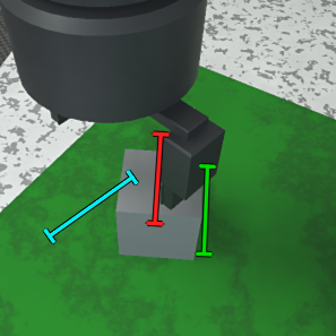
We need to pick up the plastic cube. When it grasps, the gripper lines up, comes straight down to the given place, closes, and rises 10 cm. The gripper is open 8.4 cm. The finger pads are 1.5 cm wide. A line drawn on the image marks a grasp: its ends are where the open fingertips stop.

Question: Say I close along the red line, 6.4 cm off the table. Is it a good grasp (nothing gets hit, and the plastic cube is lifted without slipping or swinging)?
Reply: No
